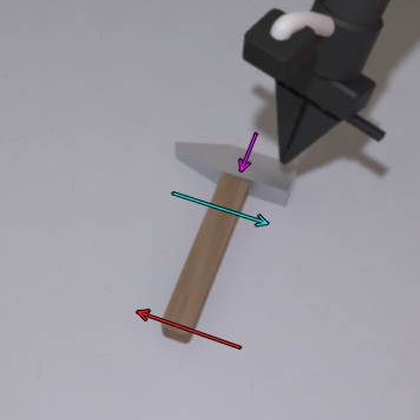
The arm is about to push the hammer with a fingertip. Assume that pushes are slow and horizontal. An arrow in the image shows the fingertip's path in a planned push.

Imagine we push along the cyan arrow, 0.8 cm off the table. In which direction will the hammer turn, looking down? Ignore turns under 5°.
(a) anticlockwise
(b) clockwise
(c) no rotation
a
